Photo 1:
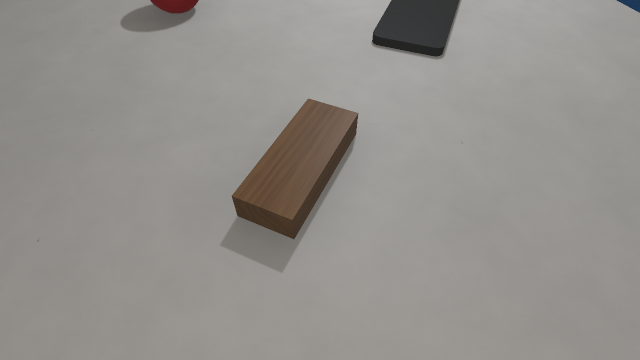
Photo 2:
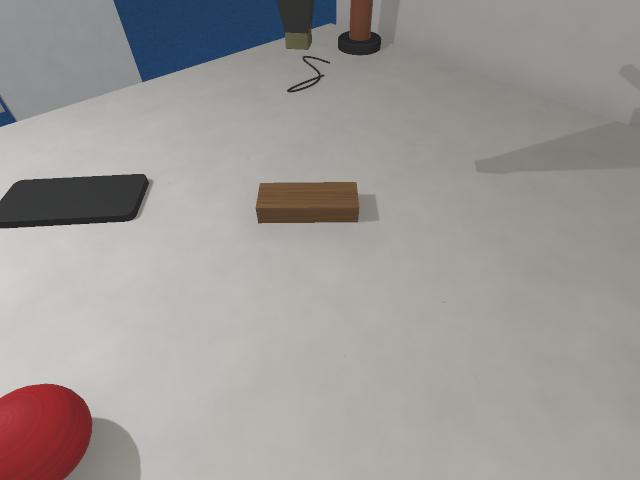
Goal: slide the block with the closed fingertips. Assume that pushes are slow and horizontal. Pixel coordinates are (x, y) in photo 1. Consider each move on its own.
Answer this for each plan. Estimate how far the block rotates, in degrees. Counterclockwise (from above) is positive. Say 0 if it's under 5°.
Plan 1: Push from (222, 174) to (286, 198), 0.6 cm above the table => 31
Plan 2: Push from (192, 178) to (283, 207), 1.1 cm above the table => 31
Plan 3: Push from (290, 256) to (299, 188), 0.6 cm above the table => 0
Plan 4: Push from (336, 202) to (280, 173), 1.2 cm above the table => -32
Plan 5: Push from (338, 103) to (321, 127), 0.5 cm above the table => 0
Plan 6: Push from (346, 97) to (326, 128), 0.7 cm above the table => 0
